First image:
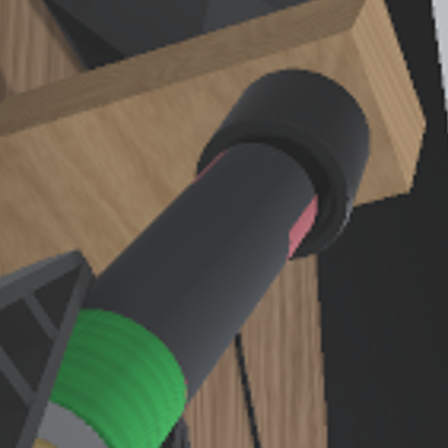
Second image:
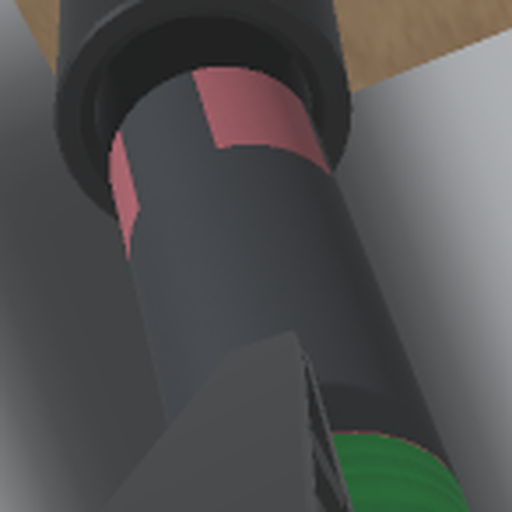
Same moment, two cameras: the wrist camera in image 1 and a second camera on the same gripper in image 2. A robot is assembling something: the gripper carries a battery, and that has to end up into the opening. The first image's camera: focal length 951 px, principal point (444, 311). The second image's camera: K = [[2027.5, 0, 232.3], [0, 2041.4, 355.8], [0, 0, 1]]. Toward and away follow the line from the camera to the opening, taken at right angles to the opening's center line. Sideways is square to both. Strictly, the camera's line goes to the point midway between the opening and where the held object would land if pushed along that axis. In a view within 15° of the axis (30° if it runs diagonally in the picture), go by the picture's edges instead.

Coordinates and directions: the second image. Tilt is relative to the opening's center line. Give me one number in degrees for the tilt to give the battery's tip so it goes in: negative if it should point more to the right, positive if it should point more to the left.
-7°

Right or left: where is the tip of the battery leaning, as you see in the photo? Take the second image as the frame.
left

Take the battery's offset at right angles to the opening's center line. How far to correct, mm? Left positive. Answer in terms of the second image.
0.7 mm

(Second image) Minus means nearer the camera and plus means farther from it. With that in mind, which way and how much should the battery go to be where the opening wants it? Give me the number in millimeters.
-1.5 mm

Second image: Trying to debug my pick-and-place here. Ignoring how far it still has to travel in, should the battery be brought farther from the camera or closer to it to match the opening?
Closer

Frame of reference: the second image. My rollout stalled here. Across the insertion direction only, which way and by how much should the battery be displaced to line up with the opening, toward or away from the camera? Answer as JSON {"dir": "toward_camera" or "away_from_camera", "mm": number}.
{"dir": "toward_camera", "mm": 1.5}
